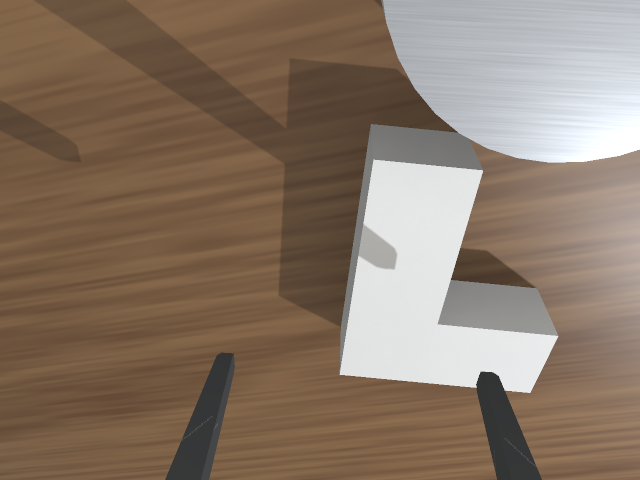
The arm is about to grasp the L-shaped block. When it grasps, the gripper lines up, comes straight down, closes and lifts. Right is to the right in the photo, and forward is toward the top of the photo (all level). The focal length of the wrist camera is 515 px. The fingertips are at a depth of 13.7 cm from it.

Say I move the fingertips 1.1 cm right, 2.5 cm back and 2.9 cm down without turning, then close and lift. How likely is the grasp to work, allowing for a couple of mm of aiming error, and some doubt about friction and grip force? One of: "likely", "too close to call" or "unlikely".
unlikely

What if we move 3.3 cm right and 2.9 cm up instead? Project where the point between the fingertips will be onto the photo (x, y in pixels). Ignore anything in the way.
(507, 479)

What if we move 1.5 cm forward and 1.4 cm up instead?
(358, 375)

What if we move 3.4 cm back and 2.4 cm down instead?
(351, 379)
